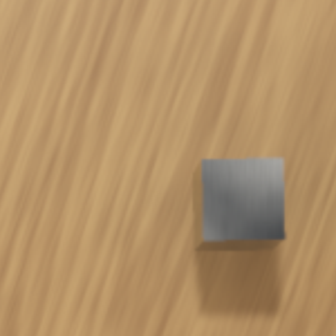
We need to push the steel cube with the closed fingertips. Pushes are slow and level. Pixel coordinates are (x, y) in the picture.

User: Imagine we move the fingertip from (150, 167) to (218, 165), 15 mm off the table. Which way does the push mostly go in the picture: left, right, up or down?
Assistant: right

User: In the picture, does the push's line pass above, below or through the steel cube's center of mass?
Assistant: Above it

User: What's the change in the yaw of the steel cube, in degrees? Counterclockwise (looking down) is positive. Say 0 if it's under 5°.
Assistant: -21
